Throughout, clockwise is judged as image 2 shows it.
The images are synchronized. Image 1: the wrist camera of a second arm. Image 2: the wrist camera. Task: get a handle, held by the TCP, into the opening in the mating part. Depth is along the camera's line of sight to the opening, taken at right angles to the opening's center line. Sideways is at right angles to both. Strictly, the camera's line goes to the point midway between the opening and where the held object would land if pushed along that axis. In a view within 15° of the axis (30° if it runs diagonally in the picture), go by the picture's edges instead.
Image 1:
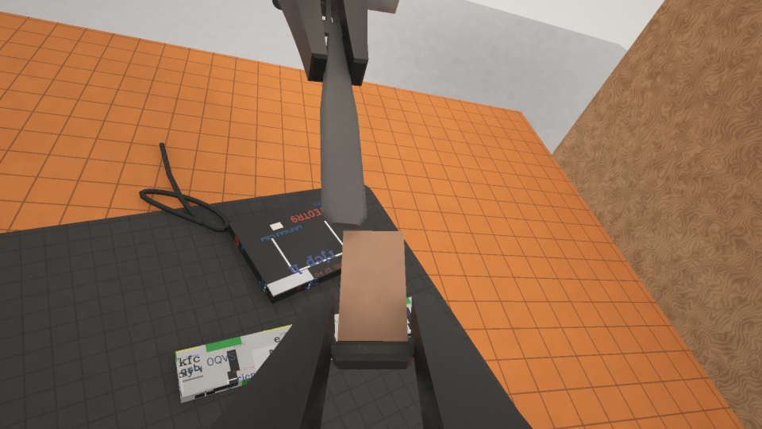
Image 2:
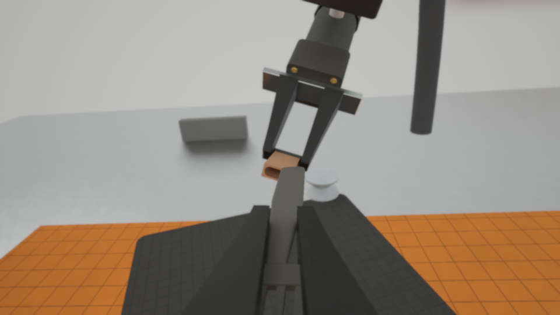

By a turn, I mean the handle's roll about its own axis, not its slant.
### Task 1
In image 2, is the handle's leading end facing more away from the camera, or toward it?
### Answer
away
